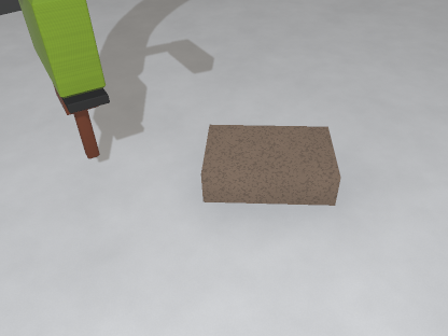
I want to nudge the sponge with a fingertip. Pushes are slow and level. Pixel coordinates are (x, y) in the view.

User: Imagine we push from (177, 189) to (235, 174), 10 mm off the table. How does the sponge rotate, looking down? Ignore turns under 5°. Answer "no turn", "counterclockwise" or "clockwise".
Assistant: no turn
